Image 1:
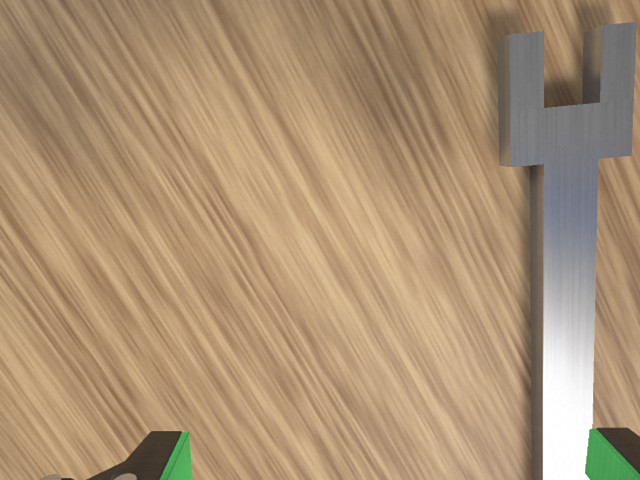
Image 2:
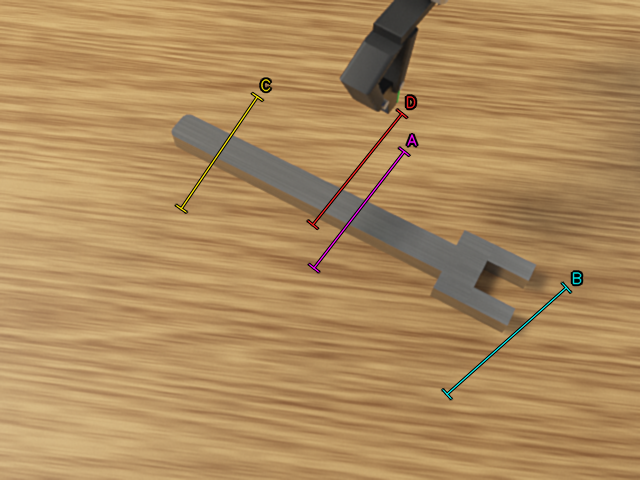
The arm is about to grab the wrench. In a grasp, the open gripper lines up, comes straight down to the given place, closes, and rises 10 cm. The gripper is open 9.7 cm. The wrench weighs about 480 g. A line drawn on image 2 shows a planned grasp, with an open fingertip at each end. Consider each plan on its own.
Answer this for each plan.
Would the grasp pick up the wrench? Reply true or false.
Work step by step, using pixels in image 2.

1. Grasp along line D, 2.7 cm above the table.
Open fingertips: (312, 224) and (402, 113)
Way in: clear.
Between the pads: nothing. They close 1.5 cm short of it.
Answer: false

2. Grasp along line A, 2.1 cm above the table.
Open fingertips: (313, 268) and (404, 151)
Way in: clear.
Between the pads: nothing. They close 0.9 cm short of it.
Answer: false
